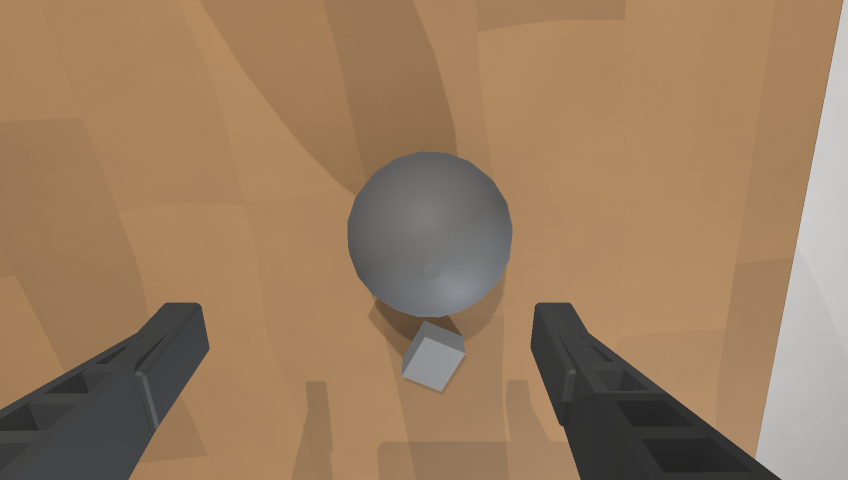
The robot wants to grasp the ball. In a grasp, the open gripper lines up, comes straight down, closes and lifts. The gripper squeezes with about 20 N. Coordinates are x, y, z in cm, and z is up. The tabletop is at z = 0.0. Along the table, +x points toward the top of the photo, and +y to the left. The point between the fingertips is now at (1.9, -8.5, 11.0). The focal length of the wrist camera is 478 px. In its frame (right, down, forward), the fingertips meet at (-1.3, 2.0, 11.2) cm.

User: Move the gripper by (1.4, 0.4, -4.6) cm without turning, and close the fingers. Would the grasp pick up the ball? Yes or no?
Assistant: No

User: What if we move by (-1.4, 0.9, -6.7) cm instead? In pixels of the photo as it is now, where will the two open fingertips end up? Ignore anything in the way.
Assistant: (261, 261) and (465, 261)

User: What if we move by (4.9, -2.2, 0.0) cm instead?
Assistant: (278, 110) and (666, 113)
